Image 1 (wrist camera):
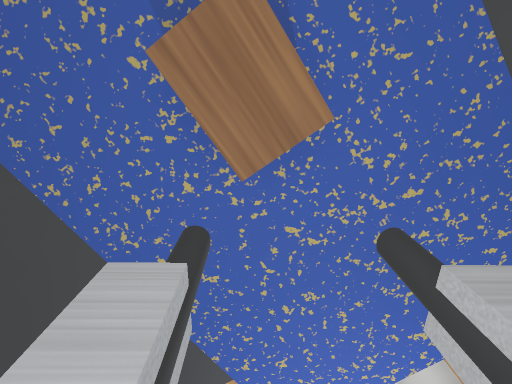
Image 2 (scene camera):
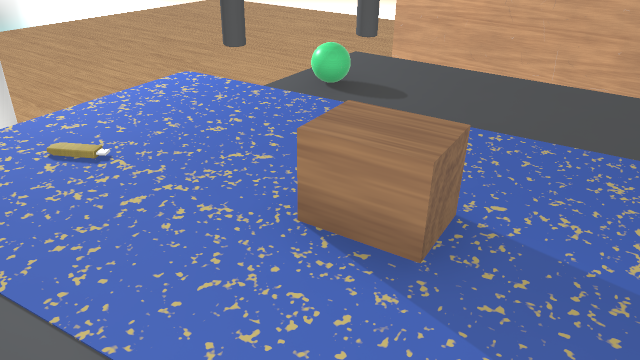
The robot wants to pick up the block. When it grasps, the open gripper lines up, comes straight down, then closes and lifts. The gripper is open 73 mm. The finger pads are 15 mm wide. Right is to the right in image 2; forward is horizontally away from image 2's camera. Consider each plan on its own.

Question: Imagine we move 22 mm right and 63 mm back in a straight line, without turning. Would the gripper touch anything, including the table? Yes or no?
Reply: No

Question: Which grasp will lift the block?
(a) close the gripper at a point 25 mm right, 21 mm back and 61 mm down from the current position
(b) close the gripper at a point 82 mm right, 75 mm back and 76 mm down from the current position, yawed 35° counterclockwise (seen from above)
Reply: (b)

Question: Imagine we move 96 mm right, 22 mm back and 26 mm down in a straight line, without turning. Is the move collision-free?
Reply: Yes

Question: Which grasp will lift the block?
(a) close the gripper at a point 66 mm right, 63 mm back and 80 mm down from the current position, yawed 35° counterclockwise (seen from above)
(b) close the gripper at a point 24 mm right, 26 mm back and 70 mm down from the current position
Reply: (a)

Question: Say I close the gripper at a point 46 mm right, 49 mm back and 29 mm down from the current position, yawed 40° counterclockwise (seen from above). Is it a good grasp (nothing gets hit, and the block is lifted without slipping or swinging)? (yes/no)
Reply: no

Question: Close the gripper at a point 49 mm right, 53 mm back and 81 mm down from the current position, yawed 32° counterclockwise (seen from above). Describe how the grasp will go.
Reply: It's held firmly, and lifts cleanly.

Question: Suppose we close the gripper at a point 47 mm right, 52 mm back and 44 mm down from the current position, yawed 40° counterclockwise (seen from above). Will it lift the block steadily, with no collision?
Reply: Yes

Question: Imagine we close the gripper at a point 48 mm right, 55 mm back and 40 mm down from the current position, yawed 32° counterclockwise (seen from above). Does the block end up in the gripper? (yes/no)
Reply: yes

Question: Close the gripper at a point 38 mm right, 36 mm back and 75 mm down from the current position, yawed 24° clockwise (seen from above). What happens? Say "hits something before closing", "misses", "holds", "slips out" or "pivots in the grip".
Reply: hits something before closing

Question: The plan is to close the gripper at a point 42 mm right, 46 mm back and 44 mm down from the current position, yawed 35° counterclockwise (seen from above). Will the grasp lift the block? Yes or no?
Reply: Yes
